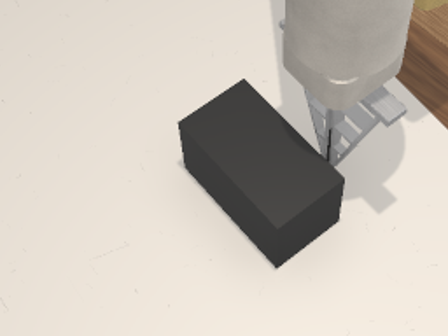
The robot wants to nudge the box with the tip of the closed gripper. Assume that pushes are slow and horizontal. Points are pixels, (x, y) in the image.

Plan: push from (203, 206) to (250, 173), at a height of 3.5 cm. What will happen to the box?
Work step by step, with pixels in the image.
In the image, it goes mostly right.
The center of mass is at (260, 172). Projected to the push's height, it's at (260, 166).
The push's line passes through the center of mass.
Pushing right, through the center of mass, slides it with almost no turn.
Answer: It slides along with almost no turn.
